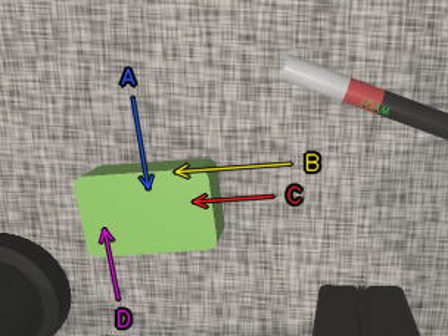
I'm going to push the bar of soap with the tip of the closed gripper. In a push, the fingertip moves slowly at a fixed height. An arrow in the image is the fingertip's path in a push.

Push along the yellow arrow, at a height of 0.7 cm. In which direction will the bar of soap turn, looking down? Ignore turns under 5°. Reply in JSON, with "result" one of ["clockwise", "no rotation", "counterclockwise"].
{"result": "counterclockwise"}
